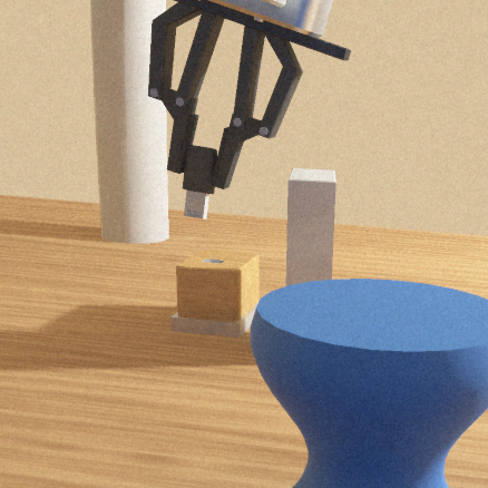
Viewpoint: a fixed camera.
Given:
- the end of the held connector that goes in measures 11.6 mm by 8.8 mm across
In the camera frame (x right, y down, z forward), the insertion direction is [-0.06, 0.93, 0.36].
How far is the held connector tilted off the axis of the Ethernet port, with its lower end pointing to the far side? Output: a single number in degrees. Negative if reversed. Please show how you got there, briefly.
If it were straight, the held connector would be seen about 80° from end-on
It's seen about 89° from end-on
Its tail end leans 89 - 80 = 9° to the far side, so its lower end points to the near side
Answer: -9

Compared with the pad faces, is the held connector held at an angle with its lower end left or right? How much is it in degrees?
right, 10°

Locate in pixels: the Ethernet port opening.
(212, 261)

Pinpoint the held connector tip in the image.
(195, 217)

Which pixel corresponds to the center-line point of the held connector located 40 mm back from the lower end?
(203, 147)

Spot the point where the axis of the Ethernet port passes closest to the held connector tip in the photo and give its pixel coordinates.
(212, 218)

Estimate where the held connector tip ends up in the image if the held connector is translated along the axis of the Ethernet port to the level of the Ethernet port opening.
(196, 261)

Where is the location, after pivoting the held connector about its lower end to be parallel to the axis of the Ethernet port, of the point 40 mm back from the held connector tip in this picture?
(193, 146)

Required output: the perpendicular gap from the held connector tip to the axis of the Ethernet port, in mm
9.9 mm
